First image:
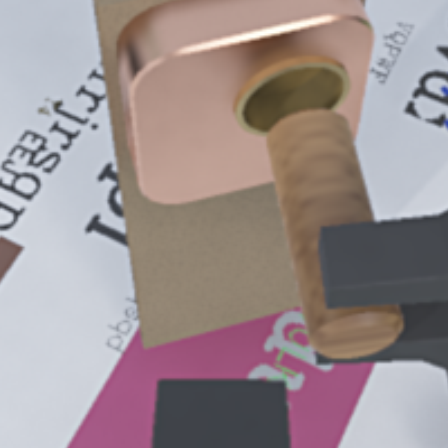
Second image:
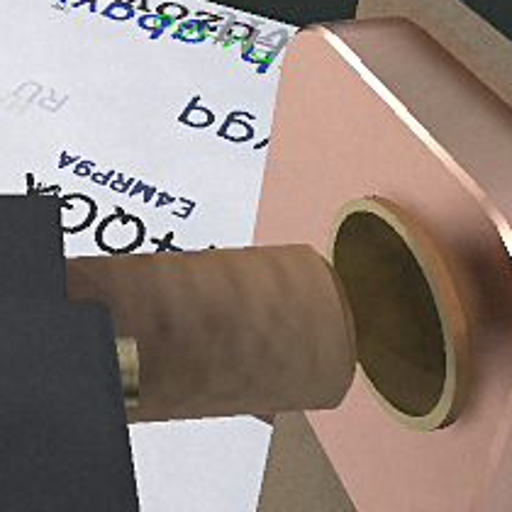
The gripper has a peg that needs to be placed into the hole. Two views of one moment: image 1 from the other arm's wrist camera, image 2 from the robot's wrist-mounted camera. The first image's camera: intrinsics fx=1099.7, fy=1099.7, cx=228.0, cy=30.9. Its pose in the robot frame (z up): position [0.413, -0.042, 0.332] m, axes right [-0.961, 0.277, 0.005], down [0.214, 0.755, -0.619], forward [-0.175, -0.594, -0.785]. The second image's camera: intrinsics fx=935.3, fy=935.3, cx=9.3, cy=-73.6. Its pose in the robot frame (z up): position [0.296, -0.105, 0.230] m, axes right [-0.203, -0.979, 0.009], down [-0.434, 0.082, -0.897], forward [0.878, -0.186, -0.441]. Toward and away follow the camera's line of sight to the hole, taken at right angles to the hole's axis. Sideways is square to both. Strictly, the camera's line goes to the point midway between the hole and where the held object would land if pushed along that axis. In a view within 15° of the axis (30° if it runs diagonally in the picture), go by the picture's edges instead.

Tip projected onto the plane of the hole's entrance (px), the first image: (295, 100)
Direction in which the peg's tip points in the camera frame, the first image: [-0.16, -0.78, 0.61]
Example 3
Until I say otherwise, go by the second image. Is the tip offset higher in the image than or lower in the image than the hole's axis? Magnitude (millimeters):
Lower, 0.3 mm
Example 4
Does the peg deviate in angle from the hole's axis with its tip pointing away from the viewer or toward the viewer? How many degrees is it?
Toward, 4°
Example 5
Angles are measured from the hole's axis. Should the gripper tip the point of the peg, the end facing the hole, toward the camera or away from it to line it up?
Away from it
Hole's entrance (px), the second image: (383, 310)
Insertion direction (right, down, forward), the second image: [0.98, -0.08, 0.19]
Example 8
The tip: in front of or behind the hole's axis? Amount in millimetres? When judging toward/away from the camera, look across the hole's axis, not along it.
In front, 0.3 mm
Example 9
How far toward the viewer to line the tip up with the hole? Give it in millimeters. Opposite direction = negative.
-0.3
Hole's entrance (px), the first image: (293, 100)
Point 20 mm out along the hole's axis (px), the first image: (325, 180)
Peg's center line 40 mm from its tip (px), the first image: (350, 309)
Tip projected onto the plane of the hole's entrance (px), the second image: (385, 312)
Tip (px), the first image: (306, 128)
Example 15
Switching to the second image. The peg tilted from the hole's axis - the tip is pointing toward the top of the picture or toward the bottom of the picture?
Down
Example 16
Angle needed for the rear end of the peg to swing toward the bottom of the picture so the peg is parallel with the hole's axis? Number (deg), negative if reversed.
5
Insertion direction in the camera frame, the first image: [-0.28, -0.76, 0.59]
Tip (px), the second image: (329, 322)
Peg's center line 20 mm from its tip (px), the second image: (157, 334)
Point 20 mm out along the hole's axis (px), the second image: (223, 338)
